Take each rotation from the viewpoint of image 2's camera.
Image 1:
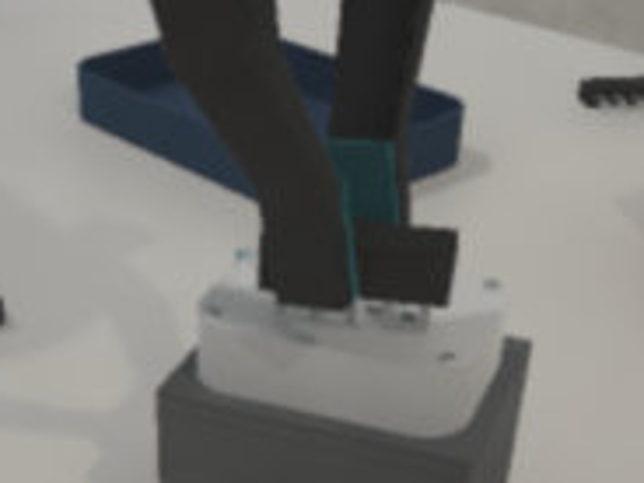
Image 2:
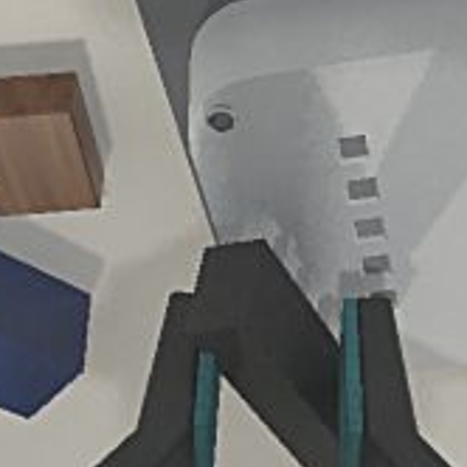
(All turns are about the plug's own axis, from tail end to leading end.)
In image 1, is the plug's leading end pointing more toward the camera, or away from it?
away

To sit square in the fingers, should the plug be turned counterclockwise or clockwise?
clockwise
